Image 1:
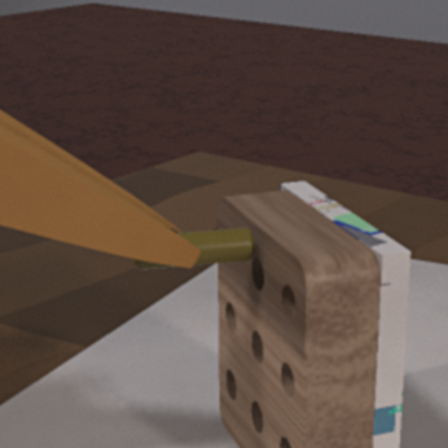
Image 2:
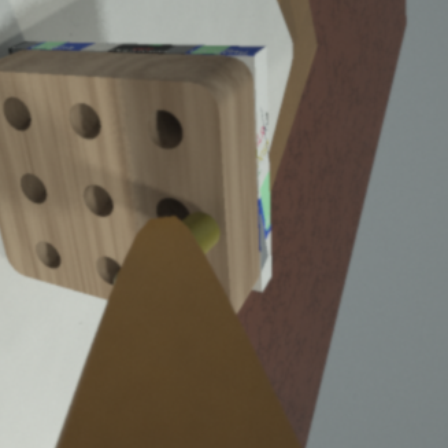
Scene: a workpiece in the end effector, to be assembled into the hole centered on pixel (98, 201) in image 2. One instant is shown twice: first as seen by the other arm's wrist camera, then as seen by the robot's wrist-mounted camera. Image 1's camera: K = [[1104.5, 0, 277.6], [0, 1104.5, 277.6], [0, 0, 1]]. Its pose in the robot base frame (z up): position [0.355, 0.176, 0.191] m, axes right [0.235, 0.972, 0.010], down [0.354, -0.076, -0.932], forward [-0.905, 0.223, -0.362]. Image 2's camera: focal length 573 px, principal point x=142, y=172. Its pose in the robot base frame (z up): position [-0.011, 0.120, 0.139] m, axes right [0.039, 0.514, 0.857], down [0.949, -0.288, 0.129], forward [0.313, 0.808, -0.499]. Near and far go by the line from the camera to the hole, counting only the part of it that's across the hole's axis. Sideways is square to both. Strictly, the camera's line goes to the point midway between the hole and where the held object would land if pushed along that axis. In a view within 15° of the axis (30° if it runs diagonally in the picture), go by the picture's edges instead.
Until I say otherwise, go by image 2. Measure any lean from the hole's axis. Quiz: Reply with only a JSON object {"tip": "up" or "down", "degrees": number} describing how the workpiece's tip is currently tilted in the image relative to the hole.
{"tip": "down", "degrees": 5}

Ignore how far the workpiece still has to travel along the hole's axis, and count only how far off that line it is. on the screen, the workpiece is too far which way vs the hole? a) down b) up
a

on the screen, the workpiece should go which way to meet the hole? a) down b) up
b

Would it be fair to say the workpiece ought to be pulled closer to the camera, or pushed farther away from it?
pushed

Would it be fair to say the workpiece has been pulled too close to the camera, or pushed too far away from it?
pulled

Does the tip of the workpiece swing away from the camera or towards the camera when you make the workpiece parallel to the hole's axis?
Towards

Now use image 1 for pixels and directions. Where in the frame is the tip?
x=251, y=243

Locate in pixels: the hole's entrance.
x=257, y=347

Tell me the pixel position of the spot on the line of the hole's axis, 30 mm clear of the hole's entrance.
x=165, y=361

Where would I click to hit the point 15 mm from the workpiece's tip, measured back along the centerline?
x=202, y=247

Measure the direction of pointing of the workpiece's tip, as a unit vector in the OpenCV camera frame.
[0.97, -0.09, 0.24]

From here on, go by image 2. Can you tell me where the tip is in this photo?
x=204, y=227

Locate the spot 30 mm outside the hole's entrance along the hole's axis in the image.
x=31, y=256

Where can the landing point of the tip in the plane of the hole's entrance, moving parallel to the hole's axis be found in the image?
x=207, y=223

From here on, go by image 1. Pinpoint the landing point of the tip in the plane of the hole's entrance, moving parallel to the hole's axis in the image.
x=258, y=242

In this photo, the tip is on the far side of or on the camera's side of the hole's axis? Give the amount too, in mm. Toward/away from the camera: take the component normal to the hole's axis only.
Camera's side, 14.5 mm

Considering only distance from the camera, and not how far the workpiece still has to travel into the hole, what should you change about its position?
Move it farther from the camera

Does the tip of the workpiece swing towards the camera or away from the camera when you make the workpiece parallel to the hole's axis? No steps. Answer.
Away

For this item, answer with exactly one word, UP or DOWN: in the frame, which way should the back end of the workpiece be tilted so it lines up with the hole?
DOWN

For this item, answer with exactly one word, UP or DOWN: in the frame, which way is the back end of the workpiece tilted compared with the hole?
UP
